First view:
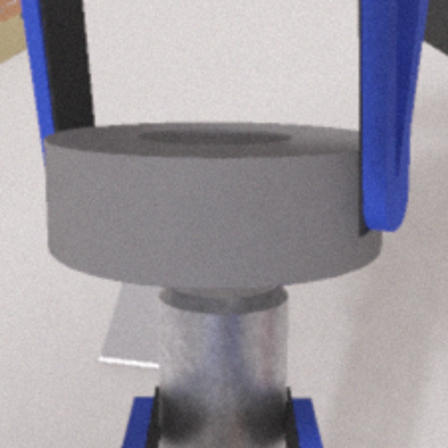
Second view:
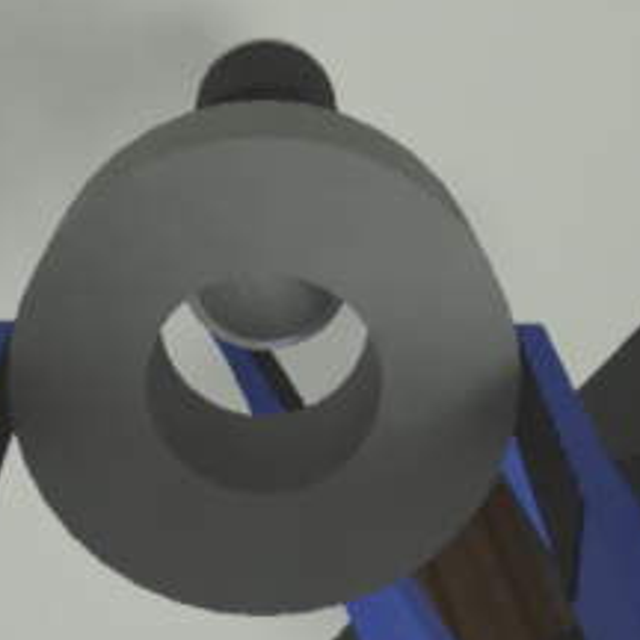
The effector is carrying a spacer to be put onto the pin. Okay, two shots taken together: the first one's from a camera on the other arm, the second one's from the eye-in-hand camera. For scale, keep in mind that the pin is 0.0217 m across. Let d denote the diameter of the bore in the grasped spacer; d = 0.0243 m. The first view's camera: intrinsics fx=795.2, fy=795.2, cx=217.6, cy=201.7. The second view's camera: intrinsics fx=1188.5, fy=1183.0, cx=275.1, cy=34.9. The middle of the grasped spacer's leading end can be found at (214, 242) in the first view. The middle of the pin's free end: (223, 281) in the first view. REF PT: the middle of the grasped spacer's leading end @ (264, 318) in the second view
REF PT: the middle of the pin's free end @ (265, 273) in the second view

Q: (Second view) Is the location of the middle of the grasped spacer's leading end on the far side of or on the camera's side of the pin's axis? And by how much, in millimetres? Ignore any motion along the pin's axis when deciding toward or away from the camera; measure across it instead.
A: 3 mm to the far side

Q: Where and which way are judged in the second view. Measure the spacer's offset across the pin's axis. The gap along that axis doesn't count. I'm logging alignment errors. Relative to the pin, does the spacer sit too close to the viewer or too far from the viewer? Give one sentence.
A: It sits too far from the viewer.
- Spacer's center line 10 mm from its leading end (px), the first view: (215, 180)
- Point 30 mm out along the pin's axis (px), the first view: (224, 99)
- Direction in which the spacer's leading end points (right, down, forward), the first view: [0.00, 0.98, 0.19]
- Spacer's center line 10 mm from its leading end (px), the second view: (264, 355)
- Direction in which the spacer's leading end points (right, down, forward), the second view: [-0.01, -0.16, 0.99]
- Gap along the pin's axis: 7 mm
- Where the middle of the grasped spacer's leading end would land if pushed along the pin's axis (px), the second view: (264, 295)
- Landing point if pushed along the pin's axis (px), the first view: (214, 286)
